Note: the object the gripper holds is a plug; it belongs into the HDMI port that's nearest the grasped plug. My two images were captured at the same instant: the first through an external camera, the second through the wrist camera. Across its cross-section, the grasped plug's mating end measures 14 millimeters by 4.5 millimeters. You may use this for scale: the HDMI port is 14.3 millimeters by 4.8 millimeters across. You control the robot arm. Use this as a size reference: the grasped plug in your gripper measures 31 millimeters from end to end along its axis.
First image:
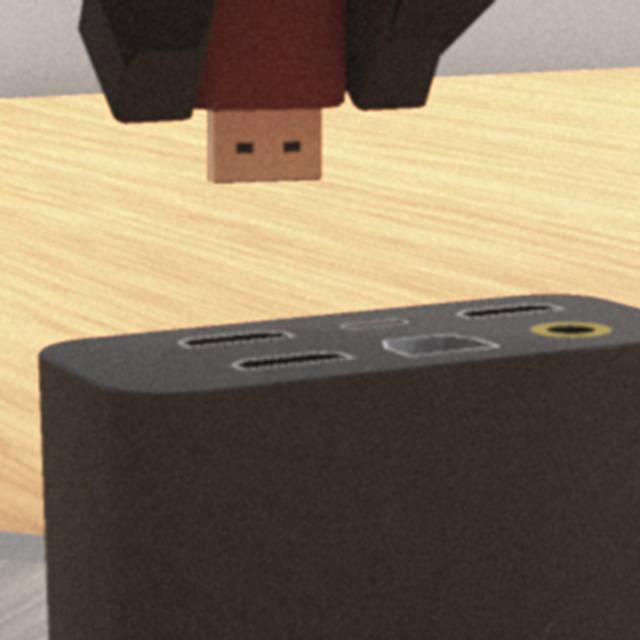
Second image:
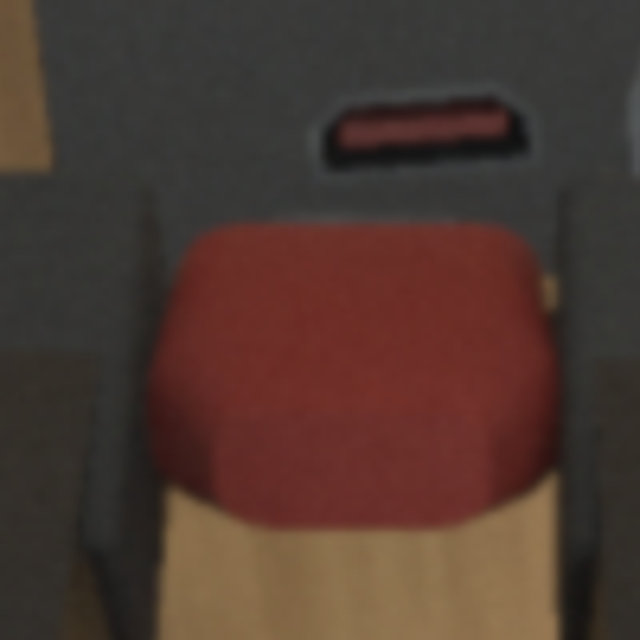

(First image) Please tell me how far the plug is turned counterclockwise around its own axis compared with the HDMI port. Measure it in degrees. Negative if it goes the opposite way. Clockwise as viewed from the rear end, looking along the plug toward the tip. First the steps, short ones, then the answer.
Across its tip, its midline runs from (207, 182) to (315, 178)
Matched to the HDMI port, that would run from (209, 183) to (313, 178)
So it's rolled about 5° clockwise
Answer: -5

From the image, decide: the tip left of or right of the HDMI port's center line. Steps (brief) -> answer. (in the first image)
Tip at (262, 180), HDMI port at (289, 360)
Gap along the axis ≈ 22.8 mm
Pushed straight in, it lands at (265, 363)
Its miss has a component of 24.2 px left
Scale that way ≈ 8.03 px/mm
Offset = 24.2 / 8.03 = 3.0 mm
Answer: left

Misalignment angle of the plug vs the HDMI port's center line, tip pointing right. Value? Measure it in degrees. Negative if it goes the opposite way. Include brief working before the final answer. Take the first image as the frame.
Tip at (262, 180)
20 mm back along its center line: (261, 15)
If it were straight, that would be at (259, 15)
The difference has a component of 2.8 px right
At about 8.29 px/mm, that's 2.8 / 8.29 = 0.3 mm
Its rear end leans asin(0.3 / 20) = 1° that way, so its tip points left
Answer: -1
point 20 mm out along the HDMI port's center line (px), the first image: (286, 201)
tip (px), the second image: (363, 249)
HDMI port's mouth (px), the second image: (424, 132)
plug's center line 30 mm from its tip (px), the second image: (353, 460)
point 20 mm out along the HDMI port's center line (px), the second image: (420, 229)
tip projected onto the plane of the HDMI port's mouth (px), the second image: (375, 136)
